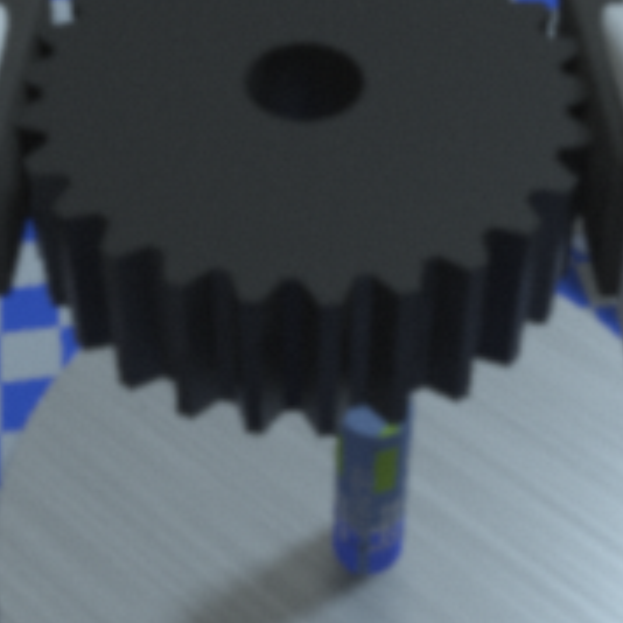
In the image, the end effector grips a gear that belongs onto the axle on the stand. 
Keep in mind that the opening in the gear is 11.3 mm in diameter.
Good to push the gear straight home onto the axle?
No. Move the gear 8.7 mm to the right and 9.7 mm away from the viewer. Then push it straight on.

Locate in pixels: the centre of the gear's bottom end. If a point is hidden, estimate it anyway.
(303, 214)

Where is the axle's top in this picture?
(375, 402)

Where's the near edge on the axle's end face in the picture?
(375, 435)

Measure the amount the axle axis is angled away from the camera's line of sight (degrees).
36

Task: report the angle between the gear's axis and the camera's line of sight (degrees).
43

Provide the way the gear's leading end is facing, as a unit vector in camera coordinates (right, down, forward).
[0.00, 0.76, 0.65]

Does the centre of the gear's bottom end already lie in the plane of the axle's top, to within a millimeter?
No

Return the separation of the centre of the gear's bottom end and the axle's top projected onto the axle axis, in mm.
43.8

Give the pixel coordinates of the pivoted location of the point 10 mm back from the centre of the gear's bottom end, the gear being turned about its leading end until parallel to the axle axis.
(304, 142)

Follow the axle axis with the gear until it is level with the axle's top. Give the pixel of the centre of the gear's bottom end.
(302, 466)

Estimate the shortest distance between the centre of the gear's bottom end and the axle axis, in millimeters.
13.1
